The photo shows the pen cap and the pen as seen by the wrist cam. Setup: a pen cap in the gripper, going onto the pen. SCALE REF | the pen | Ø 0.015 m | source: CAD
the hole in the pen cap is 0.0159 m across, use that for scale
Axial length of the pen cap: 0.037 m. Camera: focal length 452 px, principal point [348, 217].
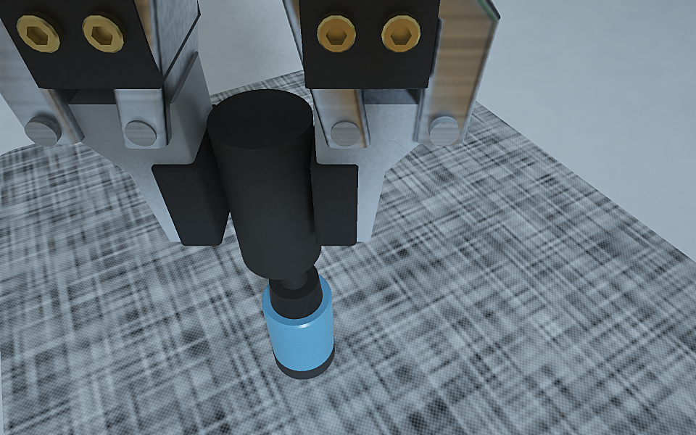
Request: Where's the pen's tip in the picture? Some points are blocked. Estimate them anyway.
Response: [291, 264]
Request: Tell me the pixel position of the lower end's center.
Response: [282, 248]
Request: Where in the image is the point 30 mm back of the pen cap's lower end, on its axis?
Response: [265, 148]
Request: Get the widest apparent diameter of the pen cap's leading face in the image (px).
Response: 80 px
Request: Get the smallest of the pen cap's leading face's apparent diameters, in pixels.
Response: 60 px
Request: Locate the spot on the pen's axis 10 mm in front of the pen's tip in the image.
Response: [288, 240]
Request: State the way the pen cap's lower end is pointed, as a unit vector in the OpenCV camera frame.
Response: [0.00, 0.69, 0.72]
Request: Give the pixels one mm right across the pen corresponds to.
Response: 3.8
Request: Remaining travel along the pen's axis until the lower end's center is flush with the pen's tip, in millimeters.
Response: 11 mm
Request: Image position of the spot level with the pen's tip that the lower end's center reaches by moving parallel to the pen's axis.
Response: [286, 274]
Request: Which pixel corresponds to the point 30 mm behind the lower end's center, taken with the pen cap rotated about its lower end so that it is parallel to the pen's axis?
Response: [265, 149]
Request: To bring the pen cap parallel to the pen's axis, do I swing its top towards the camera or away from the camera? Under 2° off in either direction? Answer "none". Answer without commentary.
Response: none
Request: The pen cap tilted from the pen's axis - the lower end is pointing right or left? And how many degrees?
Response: 0°
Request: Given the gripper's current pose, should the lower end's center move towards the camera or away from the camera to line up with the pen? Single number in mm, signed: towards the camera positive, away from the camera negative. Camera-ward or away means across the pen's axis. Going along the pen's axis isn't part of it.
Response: -3
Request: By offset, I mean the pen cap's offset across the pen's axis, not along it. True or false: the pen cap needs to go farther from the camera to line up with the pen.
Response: True
